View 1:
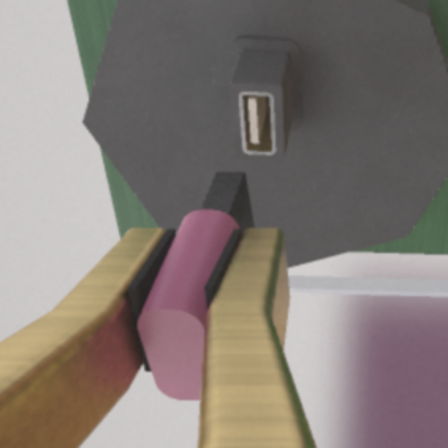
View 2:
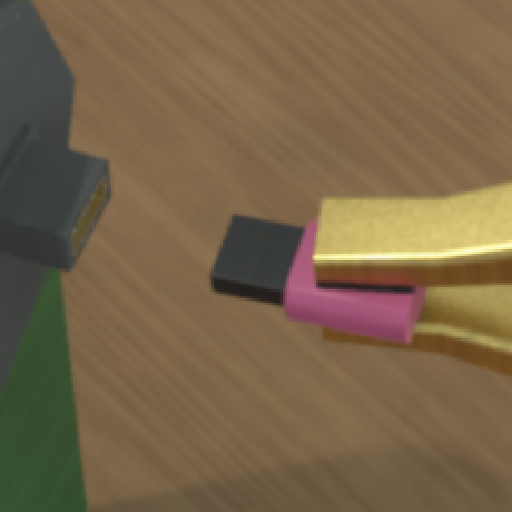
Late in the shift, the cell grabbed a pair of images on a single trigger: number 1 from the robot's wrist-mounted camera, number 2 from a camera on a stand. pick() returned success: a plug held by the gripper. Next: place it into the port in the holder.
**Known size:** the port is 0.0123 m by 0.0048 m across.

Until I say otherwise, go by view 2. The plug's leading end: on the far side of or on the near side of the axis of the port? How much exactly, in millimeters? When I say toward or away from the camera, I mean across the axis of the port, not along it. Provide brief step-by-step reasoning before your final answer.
View 2: tip at x=222, y=252, port at x=89, y=215
View 1: tip at x=236, y=202, port at x=257, y=124
Let g be the gap along the axis, d the offset away from view 2's camera, and s the offset downward in view 2
s ≈ -0.1 mm
In view 2 it looks 21.1 mm out along the axis: 0.95 g + 0.3 d = 21.1
In view 1 it looks 12.7 mm out along the axis: 0.57 g - 0.65 d + 0.5 s = 12.7
Solving: g = 22.2 mm, d = -0.1 mm
Answer: Near side, 0.1 mm
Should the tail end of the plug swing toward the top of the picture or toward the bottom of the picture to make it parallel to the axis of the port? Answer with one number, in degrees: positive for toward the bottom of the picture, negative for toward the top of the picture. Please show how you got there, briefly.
Tip at x=222, y=252
30 mm back along its center line: x=414, y=291
If it were straight, that would be at x=411, y=305
The difference has a component of 13.8 px toward the top of the picture
At about 6.78 px/mm, that's 13.8 / 6.78 = 2.0 mm
Its tail end leans asin(2.0 / 30) = 4° that way, so its tip points toward the bottom of the picture
Answer: 4
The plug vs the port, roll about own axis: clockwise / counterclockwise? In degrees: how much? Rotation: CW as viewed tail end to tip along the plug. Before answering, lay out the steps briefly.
Across its tip, its midline runs from x=210, y=284 to x=234, y=221
Matched to the port, that would run from x=210, y=282 to x=235, y=223
So it's rolled about 5° counterclockwise
Answer: Counterclockwise, 5 deg
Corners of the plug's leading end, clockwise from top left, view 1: x=216, y=170, x=245, y=170, x=256, y=231, x=228, y=231
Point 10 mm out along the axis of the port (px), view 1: x=249, y=156
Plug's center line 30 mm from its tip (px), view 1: x=181, y=351
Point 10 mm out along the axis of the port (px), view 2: x=148, y=232
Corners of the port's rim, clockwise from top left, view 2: x=103, y=177, x=105, y=197, x=74, y=254, x=72, y=234
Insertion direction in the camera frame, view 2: [-0.93, -0.23, 0.27]
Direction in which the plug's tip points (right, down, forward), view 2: [-0.95, -0.16, 0.27]
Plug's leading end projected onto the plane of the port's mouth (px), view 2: x=89, y=214
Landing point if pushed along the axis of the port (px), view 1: x=257, y=123
